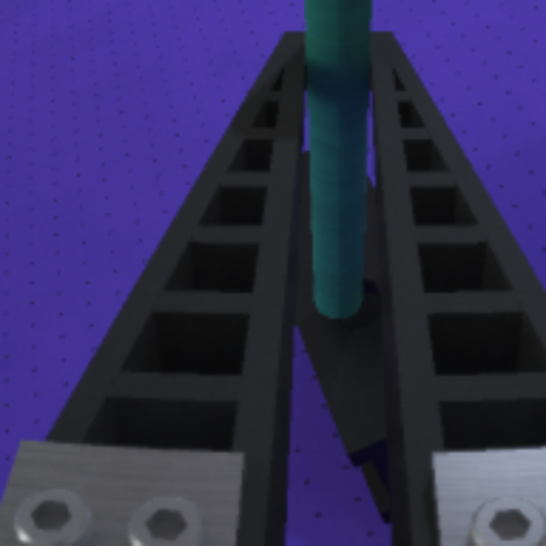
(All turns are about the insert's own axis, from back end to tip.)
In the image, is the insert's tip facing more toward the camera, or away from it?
away
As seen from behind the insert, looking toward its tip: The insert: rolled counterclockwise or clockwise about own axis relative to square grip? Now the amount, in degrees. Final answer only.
0.0°
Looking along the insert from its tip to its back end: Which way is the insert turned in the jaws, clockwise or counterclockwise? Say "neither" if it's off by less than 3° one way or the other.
neither
